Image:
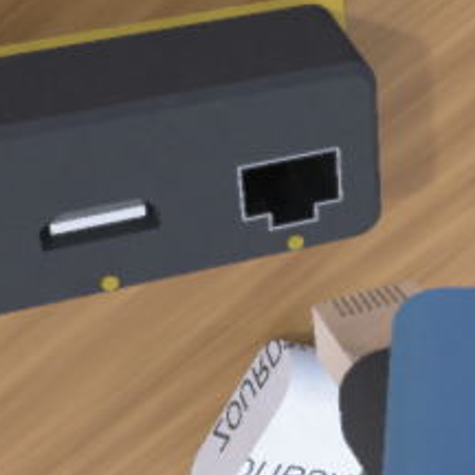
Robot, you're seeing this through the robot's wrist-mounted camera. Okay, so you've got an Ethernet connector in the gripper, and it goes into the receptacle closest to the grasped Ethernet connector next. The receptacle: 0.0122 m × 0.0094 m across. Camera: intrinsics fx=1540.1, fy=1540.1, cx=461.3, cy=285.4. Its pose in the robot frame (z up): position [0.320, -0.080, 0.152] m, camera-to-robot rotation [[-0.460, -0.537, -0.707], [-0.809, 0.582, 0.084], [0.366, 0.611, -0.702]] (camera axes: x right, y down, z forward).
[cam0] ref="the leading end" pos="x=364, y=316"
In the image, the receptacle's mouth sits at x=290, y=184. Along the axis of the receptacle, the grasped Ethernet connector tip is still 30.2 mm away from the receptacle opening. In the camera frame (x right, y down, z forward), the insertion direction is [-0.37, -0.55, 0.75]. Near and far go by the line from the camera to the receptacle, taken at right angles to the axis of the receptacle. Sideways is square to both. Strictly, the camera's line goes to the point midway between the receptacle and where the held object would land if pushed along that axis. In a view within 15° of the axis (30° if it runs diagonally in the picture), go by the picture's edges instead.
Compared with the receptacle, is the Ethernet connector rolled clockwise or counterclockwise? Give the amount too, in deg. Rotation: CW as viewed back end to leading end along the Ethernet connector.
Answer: 0°

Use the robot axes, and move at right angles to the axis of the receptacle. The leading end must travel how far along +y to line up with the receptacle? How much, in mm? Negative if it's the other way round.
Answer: 0

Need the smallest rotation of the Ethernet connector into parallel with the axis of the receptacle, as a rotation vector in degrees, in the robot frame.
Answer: [-5, -3, 0]

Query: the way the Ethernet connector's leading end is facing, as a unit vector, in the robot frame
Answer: [-0.12, 0.12, -0.99]

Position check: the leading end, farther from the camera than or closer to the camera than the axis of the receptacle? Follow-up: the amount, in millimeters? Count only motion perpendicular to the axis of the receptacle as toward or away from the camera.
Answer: closer, 1 mm

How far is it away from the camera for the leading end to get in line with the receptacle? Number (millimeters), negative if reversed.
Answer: 1

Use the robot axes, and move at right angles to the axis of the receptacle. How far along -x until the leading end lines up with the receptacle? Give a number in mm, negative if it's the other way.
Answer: 1

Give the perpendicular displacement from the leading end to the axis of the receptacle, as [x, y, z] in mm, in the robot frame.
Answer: [-1.2, 0.1, 0.1]
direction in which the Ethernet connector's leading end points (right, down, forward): [-0.40, -0.47, 0.79]
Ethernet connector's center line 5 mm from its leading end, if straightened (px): x=379, y=343
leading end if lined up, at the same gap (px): x=369, y=323
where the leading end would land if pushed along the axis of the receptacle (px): x=285, y=177
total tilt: 6°
